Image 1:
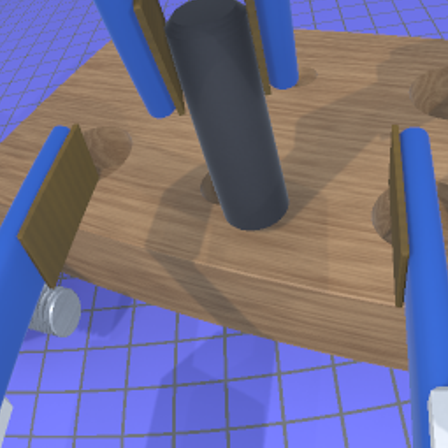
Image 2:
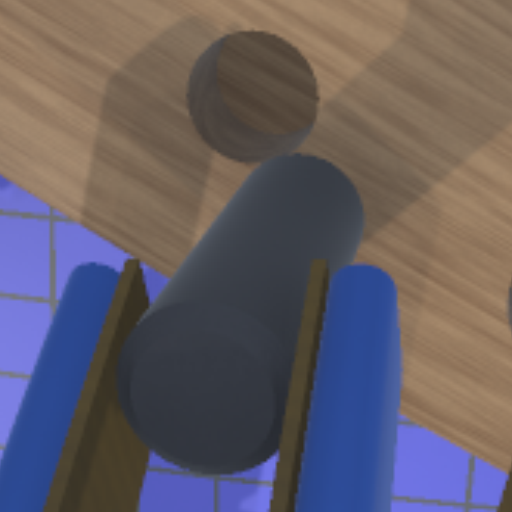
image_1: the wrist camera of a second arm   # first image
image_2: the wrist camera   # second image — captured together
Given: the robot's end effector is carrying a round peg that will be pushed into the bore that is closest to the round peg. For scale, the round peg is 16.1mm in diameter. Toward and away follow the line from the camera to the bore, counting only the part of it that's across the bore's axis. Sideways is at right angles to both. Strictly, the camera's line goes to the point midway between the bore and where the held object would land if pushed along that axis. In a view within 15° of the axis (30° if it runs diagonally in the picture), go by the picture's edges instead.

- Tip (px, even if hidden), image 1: [257, 211]
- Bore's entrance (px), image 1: [230, 182]
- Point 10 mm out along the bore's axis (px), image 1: [221, 153]
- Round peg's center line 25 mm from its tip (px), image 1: [234, 130]
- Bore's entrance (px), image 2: [252, 97]
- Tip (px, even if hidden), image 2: [301, 213]
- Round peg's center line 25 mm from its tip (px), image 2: [264, 281]
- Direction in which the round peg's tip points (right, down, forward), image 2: [0.00, -0.29, 0.96]
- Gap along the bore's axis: 1.5 mm
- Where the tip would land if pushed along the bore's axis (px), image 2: [303, 210]
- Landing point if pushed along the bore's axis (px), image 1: [258, 215]
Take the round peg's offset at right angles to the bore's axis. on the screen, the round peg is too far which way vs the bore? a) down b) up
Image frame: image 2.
a
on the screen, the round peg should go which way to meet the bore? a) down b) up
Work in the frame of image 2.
b
